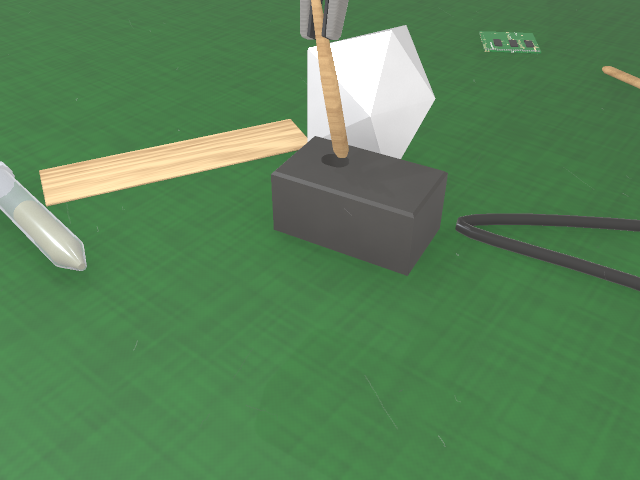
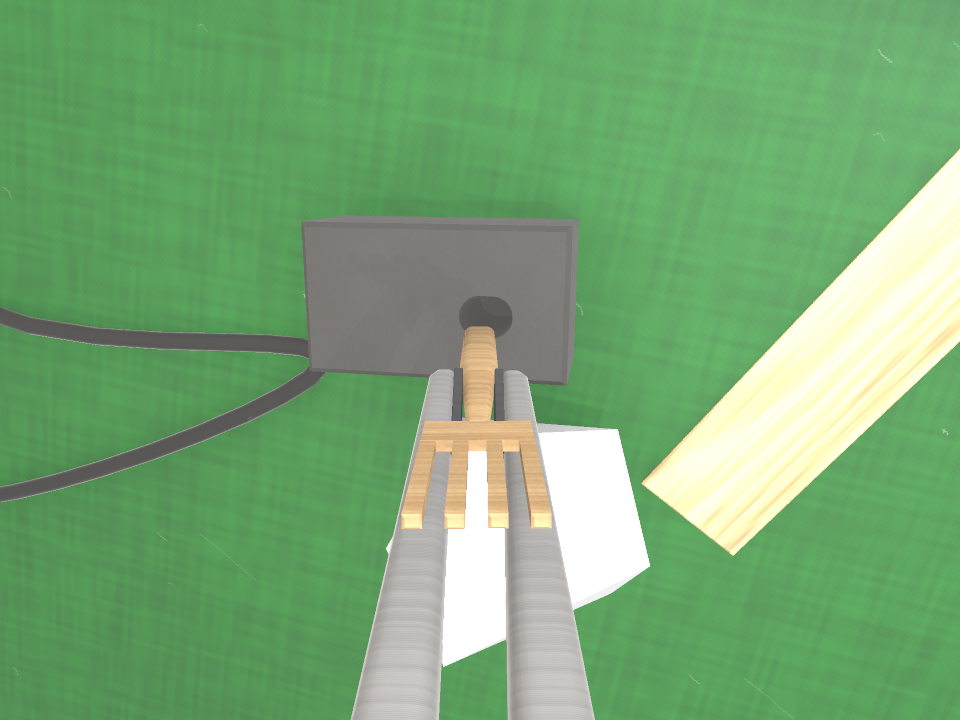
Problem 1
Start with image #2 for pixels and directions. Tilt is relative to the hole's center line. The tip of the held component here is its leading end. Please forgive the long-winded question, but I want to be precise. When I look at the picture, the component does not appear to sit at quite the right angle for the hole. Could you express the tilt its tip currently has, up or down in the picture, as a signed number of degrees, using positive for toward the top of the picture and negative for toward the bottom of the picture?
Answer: -2°

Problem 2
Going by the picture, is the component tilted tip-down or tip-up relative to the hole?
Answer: tip-down

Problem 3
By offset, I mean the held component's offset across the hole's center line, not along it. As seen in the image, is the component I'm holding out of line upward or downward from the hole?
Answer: downward

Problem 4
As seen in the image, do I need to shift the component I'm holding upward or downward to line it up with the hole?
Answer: upward

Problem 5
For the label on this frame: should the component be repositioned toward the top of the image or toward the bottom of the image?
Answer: Top

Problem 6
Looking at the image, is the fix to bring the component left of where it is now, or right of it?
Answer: The fix is to bring it right.

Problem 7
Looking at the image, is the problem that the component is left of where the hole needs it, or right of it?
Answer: It's left of it.

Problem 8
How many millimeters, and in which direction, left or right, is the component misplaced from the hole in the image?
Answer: 2 mm, left

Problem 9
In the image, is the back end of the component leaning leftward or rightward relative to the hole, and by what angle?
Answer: Rightward, 10°

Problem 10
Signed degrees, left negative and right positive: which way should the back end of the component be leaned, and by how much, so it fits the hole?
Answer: -10°

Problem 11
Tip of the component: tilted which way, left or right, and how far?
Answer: 10° to the left
